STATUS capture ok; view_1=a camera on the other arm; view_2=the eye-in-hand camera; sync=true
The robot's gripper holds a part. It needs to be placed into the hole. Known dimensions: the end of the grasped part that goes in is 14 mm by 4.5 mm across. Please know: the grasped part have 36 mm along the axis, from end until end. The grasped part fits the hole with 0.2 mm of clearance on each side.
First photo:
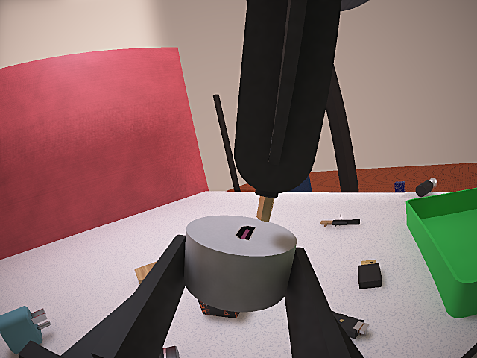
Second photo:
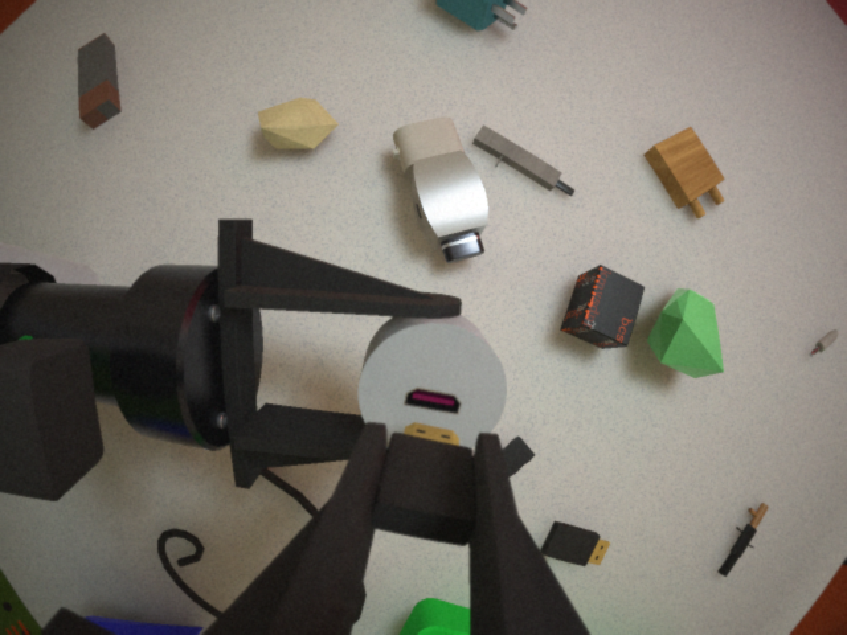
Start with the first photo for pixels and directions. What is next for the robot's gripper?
Tilt the part's back end 7° away from the viewer, pivoting on its tip. Move the part 5.8 mm to the left. Then slide it straight in.
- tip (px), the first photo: (264, 213)
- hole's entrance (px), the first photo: (245, 232)
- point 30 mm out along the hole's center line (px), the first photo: (256, 148)
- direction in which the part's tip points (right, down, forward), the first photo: [-0.13, 0.96, 0.26]
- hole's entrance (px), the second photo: (433, 400)
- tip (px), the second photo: (431, 433)
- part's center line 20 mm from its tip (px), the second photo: (427, 477)
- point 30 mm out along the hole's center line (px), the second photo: (444, 459)
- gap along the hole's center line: 7.9 mm
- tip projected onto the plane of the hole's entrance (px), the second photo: (429, 419)
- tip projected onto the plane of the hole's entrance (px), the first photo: (261, 234)

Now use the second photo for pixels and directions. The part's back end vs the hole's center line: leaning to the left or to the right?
left
